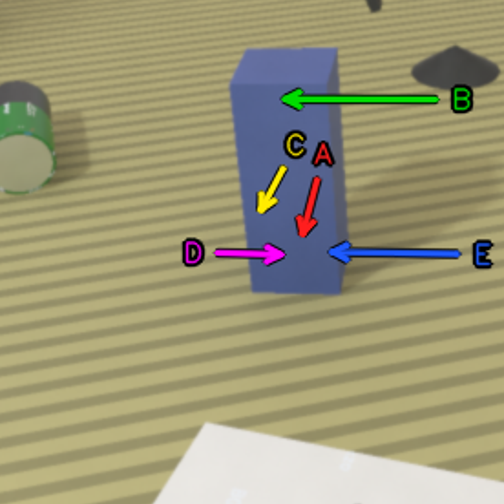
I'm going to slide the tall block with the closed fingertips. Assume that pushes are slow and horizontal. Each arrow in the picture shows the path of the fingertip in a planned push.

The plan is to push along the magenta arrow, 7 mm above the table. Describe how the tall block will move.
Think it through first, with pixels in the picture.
The push goes from [217, 252] to [281, 254].
In the picture, it goes mostly right.
The center of mass is at [293, 172]. Projected to the push's height, it's at [300, 254].
The push's line passes through the center of mass.
Pushing right, through the center of mass, slides it with almost no turn.
Answer: It slides along with almost no turn.
